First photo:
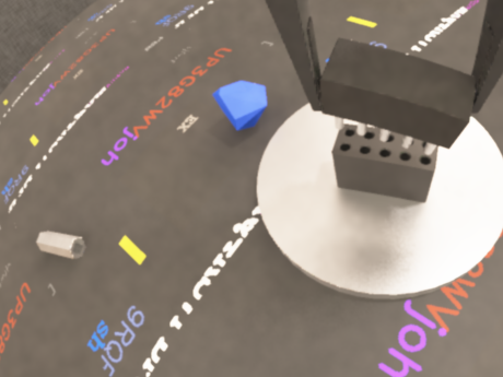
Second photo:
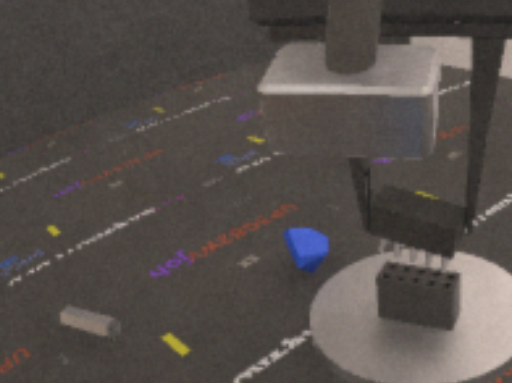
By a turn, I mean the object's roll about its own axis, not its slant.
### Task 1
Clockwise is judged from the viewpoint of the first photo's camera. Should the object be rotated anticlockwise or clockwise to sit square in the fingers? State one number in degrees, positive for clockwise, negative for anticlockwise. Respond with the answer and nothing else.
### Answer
-16
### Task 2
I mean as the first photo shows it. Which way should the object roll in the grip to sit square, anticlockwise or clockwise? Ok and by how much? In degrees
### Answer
16° anticlockwise
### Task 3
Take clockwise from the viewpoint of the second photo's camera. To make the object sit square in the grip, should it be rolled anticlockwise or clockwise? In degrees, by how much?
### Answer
16° anticlockwise
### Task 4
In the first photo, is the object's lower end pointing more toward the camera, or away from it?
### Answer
away
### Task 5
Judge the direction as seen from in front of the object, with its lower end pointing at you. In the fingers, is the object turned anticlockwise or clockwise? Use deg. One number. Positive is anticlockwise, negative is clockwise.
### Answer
16
